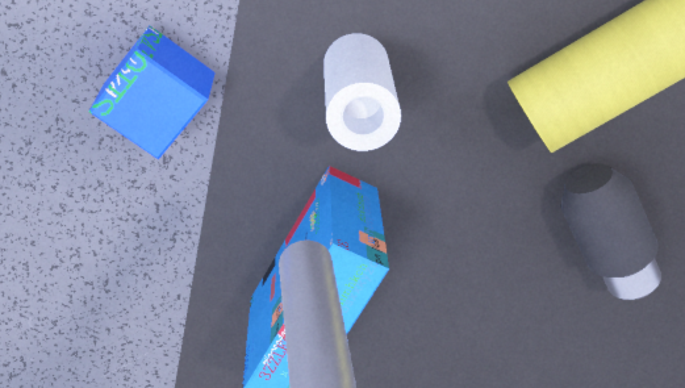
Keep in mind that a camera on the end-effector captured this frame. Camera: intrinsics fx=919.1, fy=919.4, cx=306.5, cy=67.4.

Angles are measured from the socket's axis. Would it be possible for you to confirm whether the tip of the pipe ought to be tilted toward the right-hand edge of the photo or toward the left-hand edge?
It ought to be tilted toward the right-hand edge.

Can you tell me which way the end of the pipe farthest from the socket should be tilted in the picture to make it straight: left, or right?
Left

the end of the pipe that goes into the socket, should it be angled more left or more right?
right

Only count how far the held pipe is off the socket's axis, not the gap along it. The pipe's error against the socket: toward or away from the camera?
Away

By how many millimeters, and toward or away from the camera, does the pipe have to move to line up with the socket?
1.0 mm toward the camera.

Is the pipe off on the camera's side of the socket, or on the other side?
the other side

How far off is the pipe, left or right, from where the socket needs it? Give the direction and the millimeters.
15.2 mm left
